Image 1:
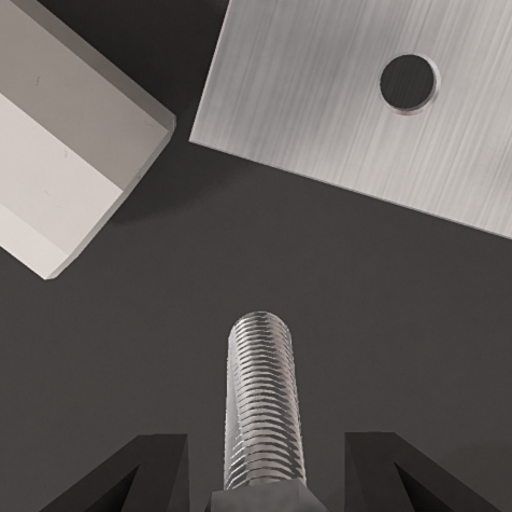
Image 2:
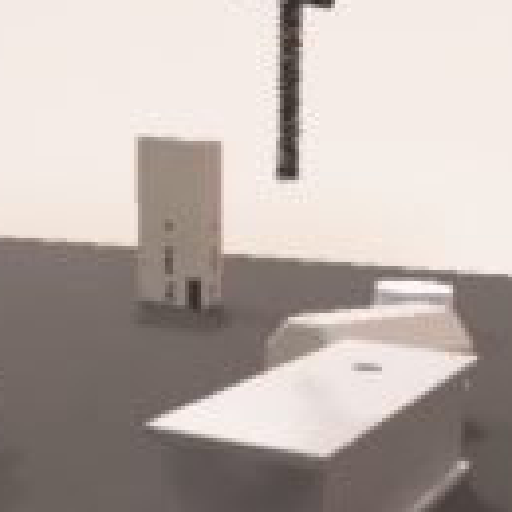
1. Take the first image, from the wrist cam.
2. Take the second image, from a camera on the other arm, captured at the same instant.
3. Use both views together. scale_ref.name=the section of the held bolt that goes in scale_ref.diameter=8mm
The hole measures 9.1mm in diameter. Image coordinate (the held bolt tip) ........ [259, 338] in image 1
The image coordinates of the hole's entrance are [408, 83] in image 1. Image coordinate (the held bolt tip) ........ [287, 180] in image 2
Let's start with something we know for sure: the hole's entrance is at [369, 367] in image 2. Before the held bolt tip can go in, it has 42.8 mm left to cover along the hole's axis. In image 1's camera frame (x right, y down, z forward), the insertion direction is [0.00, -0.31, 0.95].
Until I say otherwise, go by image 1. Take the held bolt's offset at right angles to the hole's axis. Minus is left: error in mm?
-23.8 mm

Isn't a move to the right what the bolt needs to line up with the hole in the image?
Yes

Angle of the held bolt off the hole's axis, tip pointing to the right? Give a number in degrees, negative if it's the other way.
-1

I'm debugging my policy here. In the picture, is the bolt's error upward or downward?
Downward
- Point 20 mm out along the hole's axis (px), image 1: [428, 105]
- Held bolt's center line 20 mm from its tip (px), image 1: [262, 413]
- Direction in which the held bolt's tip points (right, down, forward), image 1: [-0.02, -0.32, 0.95]
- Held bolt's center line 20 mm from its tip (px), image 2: [289, 98]
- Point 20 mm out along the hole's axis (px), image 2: [374, 288]
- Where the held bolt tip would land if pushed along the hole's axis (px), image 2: [283, 342]
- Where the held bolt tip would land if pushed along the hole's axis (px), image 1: [260, 238]
